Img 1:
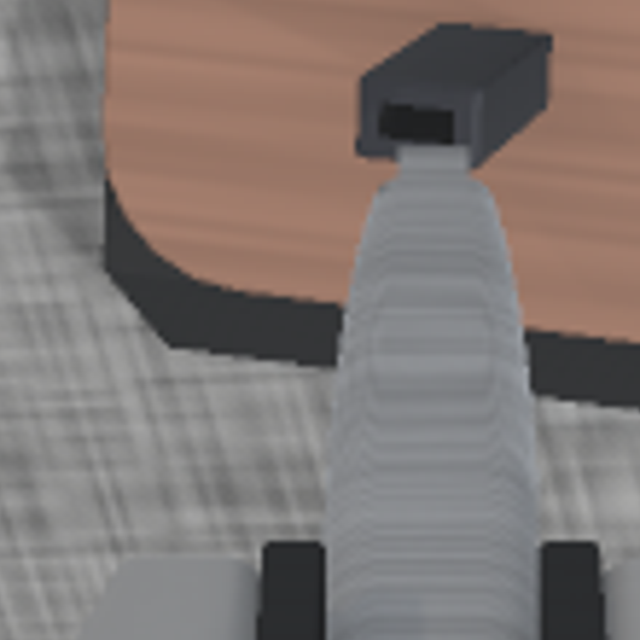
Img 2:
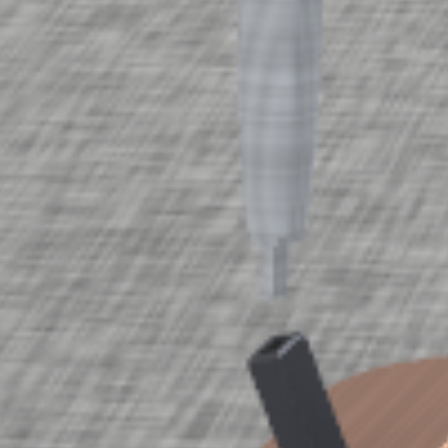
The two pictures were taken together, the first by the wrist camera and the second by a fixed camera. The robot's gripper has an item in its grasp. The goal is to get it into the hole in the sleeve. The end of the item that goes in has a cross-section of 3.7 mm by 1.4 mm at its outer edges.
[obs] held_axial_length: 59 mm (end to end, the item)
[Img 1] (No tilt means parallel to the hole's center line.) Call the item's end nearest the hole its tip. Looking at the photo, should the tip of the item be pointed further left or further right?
It should be pointed further right.

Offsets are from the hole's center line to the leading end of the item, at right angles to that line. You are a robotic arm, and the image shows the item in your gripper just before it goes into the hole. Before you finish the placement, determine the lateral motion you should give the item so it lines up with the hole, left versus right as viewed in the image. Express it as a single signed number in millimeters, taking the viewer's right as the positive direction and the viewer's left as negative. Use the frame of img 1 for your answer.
-2.3 mm

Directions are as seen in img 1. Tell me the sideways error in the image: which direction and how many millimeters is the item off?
Right, 2.3 mm

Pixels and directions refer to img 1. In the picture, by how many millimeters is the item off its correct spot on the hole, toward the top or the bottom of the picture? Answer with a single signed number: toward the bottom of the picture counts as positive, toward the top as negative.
+0.8 mm

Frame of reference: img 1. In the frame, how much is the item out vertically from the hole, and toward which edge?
0.8 mm, toward the bottom edge

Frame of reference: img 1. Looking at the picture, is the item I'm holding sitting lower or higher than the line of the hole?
lower

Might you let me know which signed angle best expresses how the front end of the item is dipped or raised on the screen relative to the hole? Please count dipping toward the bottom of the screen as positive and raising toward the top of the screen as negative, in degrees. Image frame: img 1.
-16°

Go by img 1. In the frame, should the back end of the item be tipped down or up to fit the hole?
up

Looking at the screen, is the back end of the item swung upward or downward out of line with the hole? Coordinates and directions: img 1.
downward
